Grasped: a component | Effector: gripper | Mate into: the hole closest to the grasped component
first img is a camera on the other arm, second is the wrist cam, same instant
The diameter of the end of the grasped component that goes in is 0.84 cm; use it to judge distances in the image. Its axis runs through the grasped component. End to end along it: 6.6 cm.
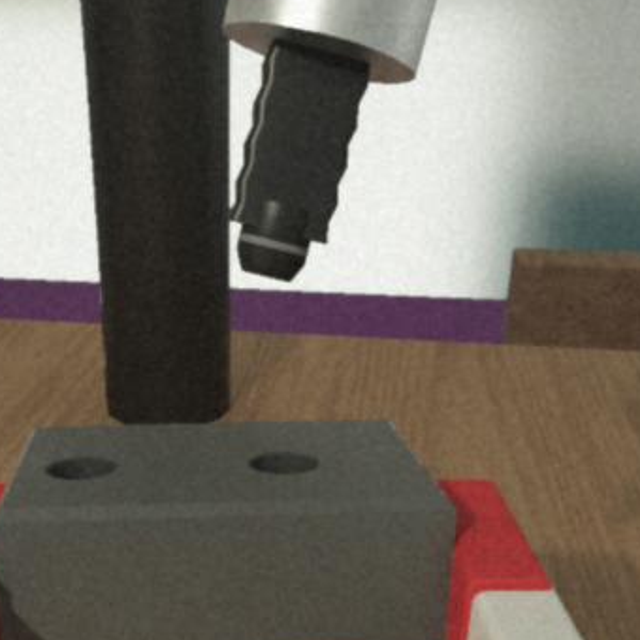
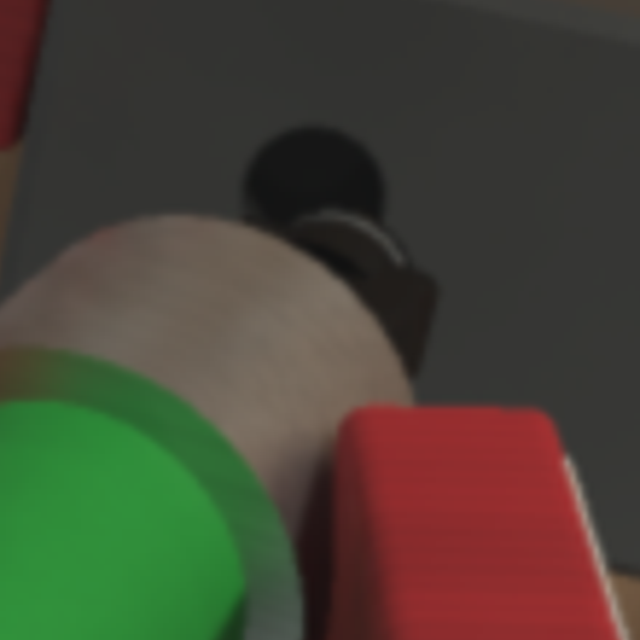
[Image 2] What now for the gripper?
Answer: Swing the component's tail end 14.6° right and 4.3° toward the camera, pivoting on its leading end. Shift the component 3.1 mm left and 3.7 mm away from the camera. Then guide it straight in.
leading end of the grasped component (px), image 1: (265, 277)
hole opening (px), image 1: (283, 462)
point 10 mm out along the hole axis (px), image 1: (284, 387)
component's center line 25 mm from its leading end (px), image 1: (320, 51)
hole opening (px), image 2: (312, 197)
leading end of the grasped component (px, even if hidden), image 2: (354, 267)
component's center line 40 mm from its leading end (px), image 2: (84, 559)
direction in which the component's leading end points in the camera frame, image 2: [0.38, -0.39, 0.84]
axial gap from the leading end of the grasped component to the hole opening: 24.3 mm
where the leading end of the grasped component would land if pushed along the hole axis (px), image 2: (370, 148)
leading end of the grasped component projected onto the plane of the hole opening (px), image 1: (264, 472)
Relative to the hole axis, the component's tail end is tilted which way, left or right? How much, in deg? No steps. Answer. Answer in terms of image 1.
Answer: right, 13.6°
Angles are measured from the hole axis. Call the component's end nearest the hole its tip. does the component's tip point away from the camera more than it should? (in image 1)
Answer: no
